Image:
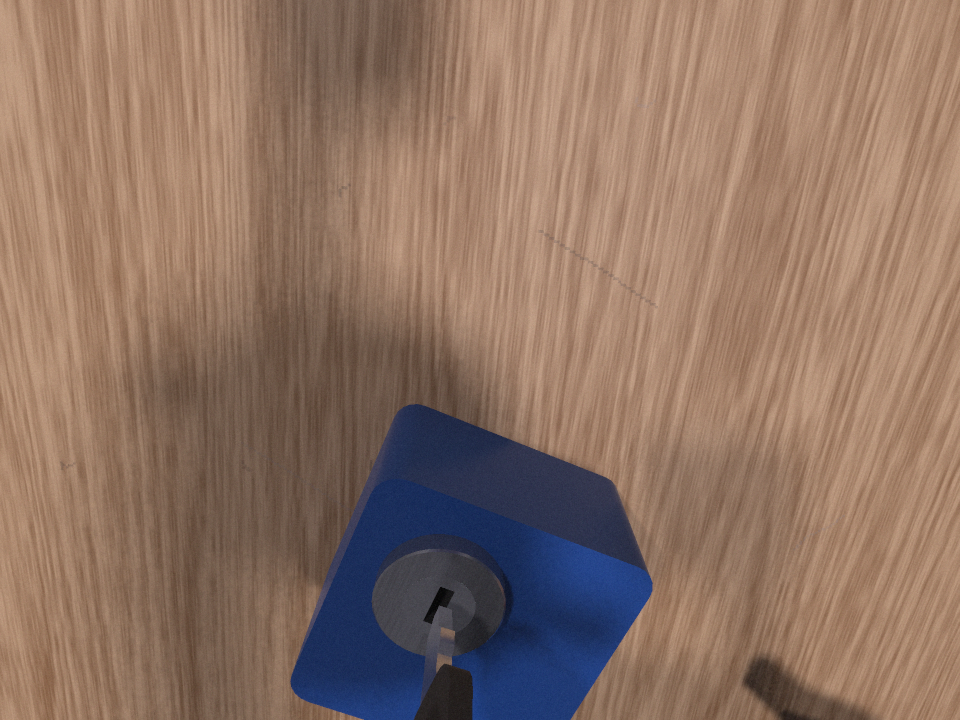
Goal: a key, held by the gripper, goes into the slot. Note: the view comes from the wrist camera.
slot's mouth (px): x=438, y=606
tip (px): x=443, y=612
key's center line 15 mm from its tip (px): x=438, y=676
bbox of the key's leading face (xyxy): [434, 605, 452, 620]
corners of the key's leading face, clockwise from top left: x=439, y=605, x=452, y=609, x=447, y=620, x=434, y=615
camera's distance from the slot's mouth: 13.6 cm
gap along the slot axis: 0.0044 m
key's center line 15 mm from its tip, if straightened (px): x=438, y=676
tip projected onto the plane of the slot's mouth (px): x=444, y=596
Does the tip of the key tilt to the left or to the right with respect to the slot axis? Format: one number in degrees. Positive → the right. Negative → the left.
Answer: 0
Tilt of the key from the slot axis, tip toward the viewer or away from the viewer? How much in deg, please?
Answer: 0°
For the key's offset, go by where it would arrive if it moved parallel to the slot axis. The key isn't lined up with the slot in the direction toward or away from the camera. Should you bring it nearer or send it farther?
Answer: Farther
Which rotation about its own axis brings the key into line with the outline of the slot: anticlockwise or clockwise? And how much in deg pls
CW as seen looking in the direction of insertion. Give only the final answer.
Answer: 1° clockwise
